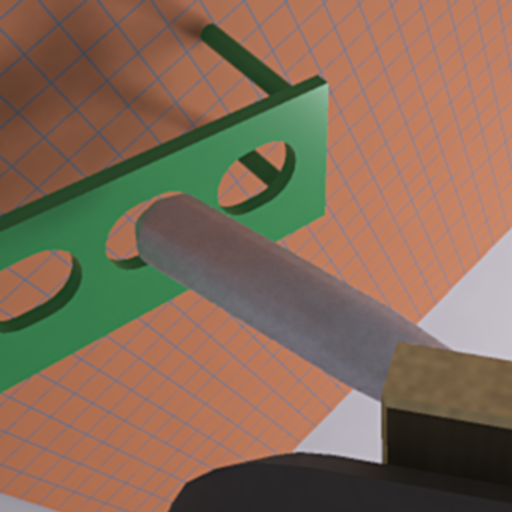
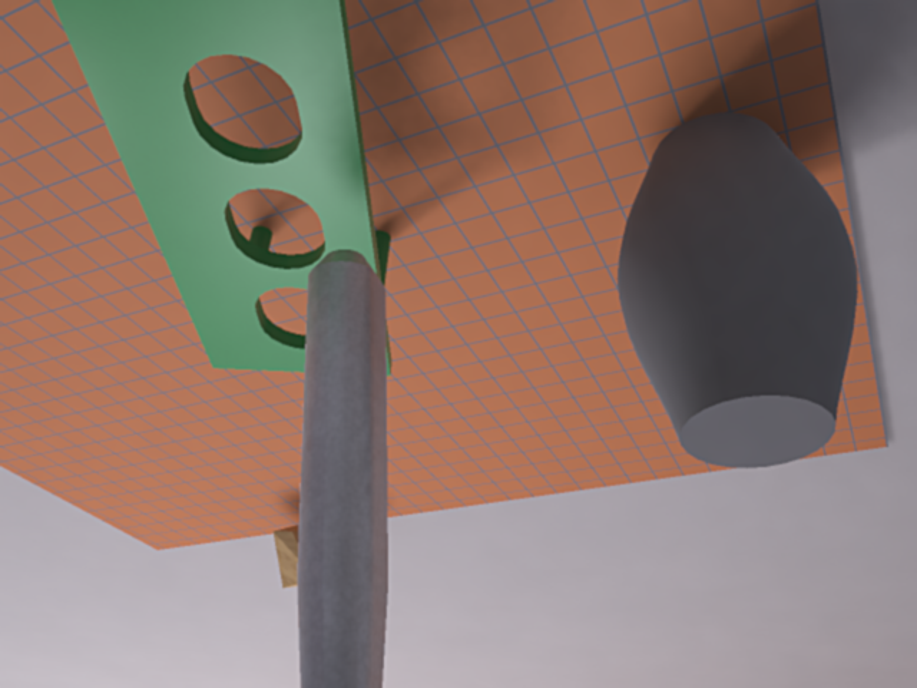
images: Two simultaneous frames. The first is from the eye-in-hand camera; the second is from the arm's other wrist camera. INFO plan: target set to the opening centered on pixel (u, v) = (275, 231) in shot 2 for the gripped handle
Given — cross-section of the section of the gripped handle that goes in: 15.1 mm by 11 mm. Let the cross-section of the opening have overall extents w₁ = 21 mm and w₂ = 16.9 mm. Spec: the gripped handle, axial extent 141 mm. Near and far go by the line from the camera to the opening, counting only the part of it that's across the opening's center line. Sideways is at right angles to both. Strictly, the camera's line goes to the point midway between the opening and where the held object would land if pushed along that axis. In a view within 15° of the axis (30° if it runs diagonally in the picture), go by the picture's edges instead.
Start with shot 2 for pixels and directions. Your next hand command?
Swing the gripped handle's back end 8° to the left and 7° toward the viewer, pivoting on its leading end. Twist it 13° clockwise, as seen from its back end. Shift the gripped handle 13 mm to the left and 9 mm away from the viewer. Then push it straight in.
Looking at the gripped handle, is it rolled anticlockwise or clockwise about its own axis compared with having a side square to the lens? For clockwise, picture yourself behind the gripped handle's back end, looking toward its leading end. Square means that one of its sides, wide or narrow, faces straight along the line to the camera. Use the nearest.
Anticlockwise
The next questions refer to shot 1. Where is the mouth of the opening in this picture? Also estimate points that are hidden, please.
(152, 231)
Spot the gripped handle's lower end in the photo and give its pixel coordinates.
(153, 219)
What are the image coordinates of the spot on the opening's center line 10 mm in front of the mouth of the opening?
(182, 259)
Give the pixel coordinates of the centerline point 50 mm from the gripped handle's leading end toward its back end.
(364, 343)
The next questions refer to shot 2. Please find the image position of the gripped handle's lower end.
(347, 263)
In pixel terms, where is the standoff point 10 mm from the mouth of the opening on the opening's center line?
(265, 275)
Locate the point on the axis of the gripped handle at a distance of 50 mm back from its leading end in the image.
(343, 574)
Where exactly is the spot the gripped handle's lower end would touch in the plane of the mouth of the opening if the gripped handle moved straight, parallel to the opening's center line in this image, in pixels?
(356, 214)
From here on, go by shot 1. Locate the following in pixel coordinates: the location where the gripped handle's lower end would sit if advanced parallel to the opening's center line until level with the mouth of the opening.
(119, 187)
